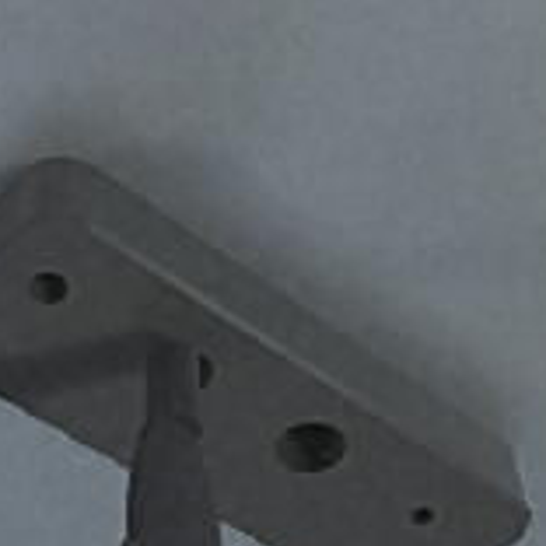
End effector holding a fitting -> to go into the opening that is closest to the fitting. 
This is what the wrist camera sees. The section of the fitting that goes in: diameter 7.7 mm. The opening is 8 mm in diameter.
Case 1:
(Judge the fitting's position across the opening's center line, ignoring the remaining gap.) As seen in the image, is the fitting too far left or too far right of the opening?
Too far left
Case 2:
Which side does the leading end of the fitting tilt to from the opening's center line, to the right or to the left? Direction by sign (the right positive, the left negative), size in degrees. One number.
0
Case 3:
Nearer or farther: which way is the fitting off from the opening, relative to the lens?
Nearer
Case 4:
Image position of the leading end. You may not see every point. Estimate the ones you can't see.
(171, 359)
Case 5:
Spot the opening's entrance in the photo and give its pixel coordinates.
(186, 372)
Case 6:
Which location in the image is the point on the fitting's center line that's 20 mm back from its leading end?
(173, 461)
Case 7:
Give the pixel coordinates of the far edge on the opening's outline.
(187, 392)
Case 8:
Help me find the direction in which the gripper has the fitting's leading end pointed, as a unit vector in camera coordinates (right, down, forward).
[0.00, -0.73, 0.68]
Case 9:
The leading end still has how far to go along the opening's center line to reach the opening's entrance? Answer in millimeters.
3.5 mm
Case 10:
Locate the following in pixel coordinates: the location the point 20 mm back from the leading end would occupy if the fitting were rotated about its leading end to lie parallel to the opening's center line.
(173, 461)
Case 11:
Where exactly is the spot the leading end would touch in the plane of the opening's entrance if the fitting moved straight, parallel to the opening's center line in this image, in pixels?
(171, 343)
